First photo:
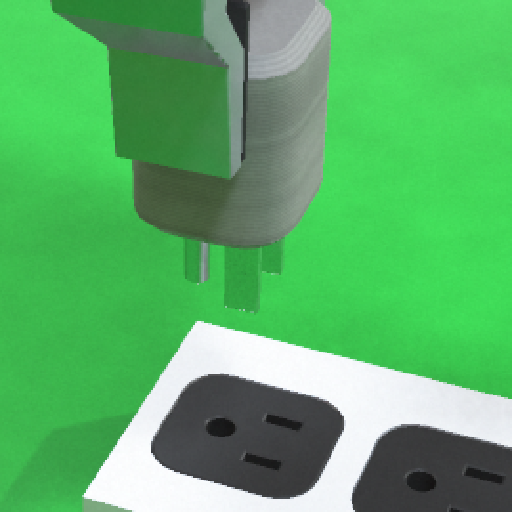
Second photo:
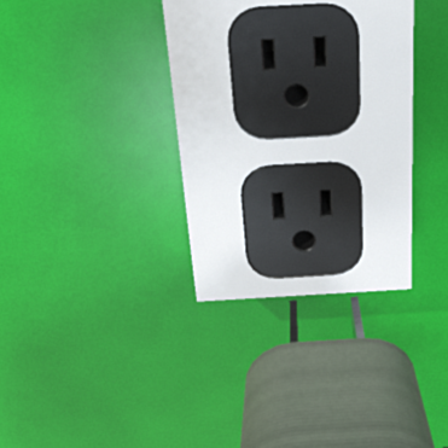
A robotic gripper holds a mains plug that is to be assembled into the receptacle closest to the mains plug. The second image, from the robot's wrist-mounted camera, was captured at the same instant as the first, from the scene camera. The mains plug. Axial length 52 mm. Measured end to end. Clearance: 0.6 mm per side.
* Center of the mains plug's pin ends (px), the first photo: [227, 284]
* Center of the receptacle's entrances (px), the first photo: [248, 433]
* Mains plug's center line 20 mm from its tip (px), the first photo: [228, 189]
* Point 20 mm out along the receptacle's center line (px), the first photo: [252, 354]
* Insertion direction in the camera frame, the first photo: [-0.01, 0.71, 0.70]
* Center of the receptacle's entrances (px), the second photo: [303, 221]
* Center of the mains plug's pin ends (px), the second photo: [324, 329]
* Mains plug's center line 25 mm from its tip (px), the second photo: [333, 430]
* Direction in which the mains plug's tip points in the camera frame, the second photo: [-0.04, -0.32, 0.95]
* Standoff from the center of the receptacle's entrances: 37.4 mm
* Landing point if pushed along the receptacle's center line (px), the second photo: [316, 235]
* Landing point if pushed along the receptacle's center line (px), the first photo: [221, 438]

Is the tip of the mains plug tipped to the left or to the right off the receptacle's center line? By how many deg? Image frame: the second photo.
0 degrees

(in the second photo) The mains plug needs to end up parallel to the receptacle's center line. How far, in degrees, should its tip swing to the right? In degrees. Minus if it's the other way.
0

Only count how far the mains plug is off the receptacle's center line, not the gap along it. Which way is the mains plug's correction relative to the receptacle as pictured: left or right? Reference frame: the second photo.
Left

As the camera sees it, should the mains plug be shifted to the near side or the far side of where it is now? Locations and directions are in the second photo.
the near side

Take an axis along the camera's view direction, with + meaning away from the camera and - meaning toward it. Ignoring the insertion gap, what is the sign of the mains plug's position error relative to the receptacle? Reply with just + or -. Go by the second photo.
+

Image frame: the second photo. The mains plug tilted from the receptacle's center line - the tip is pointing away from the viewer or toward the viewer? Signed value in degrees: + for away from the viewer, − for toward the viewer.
-1

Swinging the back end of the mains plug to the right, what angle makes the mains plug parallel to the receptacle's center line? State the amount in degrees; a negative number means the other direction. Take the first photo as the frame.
1
